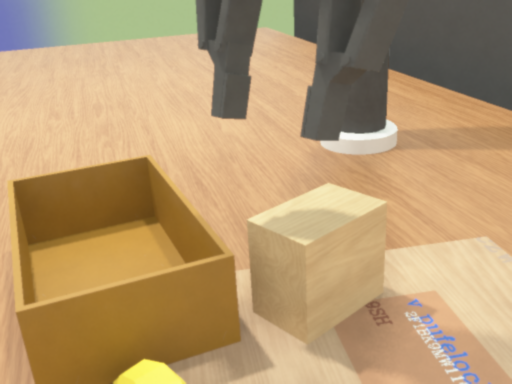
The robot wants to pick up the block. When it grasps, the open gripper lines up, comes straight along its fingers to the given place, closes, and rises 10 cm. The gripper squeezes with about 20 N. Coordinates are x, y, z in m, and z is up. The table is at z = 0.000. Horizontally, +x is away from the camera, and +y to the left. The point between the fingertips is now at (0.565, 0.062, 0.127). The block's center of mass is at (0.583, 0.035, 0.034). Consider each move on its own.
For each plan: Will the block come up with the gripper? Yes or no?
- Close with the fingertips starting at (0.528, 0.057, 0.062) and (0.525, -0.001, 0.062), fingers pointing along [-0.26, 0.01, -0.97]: No
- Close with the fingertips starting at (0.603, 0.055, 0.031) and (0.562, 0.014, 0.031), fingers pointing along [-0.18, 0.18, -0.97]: Yes
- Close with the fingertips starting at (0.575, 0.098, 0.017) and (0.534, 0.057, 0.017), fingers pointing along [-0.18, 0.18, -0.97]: No
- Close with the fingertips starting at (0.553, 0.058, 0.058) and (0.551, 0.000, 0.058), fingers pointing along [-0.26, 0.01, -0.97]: No
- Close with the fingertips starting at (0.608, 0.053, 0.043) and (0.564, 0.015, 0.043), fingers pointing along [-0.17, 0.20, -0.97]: Yes
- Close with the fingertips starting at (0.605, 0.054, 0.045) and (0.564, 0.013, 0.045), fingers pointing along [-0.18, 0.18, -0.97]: Yes
